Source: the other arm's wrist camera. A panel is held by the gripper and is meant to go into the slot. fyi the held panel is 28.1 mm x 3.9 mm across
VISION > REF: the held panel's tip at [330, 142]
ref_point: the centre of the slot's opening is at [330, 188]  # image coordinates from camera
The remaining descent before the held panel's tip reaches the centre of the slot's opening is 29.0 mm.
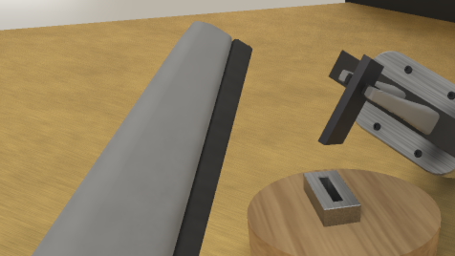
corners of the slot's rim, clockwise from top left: [318, 176], [328, 176], [343, 200], [333, 201]
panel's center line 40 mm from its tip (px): [368, 71]
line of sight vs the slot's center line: 63°
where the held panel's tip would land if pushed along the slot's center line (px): [330, 193]
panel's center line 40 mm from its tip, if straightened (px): [331, 61]

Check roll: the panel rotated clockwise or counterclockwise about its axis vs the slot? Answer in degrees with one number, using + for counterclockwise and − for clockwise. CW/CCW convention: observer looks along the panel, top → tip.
-39

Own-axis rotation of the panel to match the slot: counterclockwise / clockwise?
counterclockwise

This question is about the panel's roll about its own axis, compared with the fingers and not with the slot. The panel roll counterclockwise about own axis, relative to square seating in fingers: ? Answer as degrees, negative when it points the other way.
+17

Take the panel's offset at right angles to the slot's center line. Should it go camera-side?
No.

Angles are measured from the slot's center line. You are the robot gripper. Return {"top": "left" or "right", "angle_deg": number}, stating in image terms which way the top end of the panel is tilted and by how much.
{"top": "right", "angle_deg": 26}

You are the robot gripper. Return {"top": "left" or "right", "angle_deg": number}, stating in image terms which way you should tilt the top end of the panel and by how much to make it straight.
{"top": "left", "angle_deg": 26}

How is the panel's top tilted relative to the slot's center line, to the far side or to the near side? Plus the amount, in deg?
far side, 10°

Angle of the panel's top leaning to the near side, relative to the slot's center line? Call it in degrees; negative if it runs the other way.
-10
